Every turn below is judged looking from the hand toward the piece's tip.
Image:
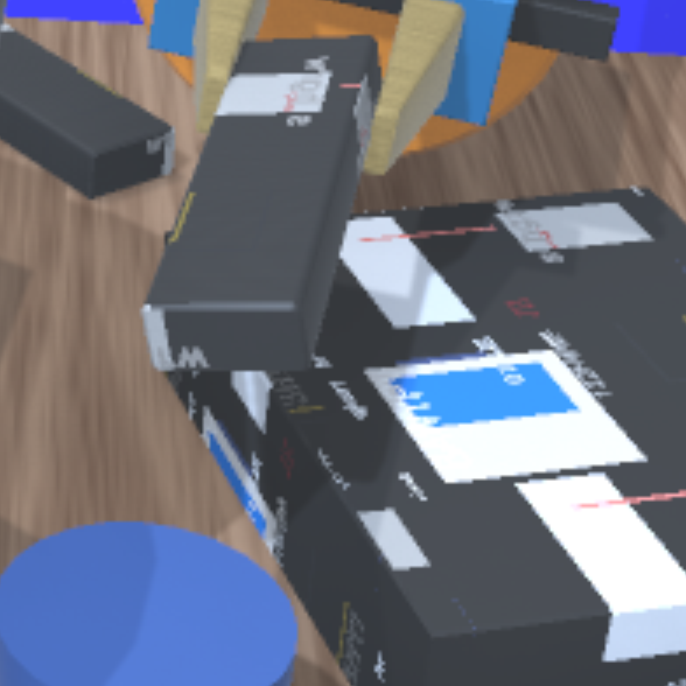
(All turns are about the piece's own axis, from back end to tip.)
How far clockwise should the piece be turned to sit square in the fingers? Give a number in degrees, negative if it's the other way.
-18
